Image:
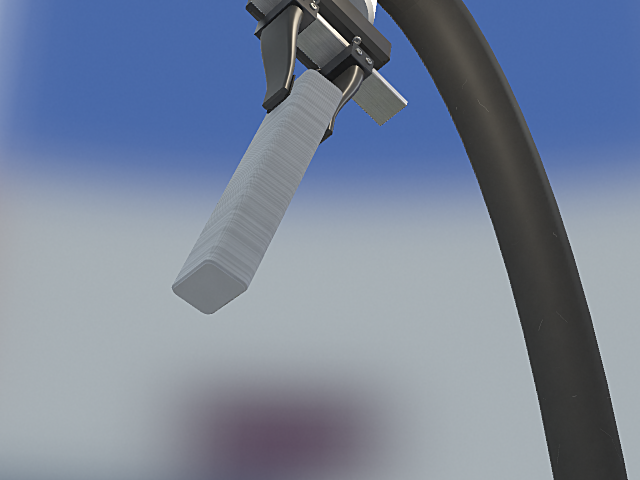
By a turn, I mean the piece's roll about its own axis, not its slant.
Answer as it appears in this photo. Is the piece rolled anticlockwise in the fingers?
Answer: yes

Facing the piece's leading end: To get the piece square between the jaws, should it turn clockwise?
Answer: yes

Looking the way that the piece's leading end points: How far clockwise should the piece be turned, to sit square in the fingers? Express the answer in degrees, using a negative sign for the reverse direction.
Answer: -7
